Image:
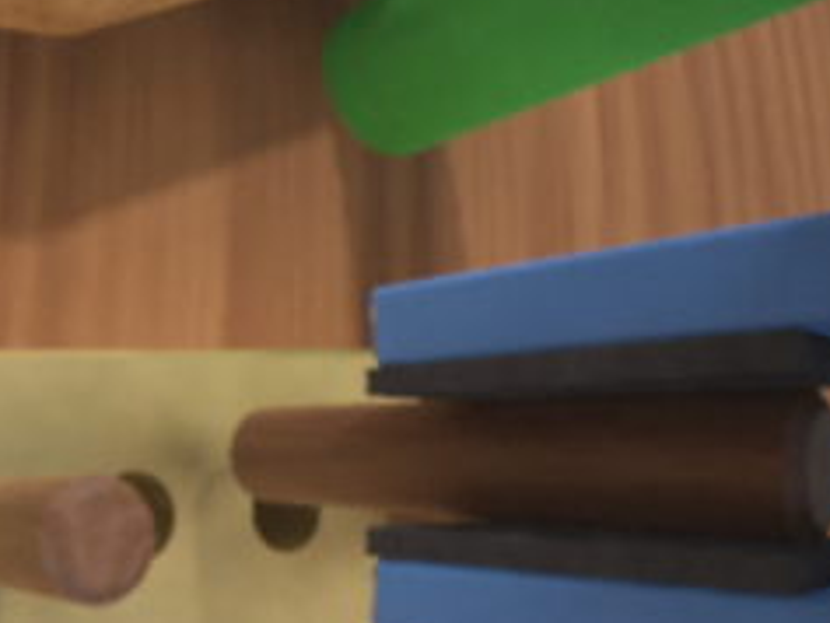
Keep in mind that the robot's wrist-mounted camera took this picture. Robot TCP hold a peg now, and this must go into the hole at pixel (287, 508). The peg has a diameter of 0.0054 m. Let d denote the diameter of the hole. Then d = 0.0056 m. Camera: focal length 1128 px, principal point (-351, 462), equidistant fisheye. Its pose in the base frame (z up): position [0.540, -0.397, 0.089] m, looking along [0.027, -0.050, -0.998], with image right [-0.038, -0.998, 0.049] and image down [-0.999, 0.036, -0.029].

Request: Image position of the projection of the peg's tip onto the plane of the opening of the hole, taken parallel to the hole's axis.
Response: (229, 455)
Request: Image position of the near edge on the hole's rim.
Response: (251, 509)
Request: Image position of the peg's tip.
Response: (259, 453)
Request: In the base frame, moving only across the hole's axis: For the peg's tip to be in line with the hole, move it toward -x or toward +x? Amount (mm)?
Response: -x, 3 mm
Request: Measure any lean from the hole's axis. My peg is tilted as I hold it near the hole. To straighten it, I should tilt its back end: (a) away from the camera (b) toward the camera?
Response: b
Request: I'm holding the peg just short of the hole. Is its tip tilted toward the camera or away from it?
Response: Toward the camera.
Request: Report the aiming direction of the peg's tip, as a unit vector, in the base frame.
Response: [0.05, 0.04, -1.00]
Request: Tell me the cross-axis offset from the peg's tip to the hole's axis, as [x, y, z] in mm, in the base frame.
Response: [-3.4, -4.3, 0.0]
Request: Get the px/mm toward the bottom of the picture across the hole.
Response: 16.1
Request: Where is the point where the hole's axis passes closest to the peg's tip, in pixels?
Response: (318, 508)
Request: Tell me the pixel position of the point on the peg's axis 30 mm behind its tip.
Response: (689, 464)
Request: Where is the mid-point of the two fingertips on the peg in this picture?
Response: (442, 462)
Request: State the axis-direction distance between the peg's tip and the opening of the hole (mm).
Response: 3 mm
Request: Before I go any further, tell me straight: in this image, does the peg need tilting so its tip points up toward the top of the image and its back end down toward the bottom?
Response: No
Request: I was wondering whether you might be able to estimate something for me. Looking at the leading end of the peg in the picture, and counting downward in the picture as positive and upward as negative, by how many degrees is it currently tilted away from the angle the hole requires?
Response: -3°
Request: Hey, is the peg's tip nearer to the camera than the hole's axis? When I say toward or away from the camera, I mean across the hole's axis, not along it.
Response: Yes
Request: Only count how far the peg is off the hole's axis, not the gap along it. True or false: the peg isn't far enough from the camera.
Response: True
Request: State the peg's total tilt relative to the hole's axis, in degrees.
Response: 4 degrees
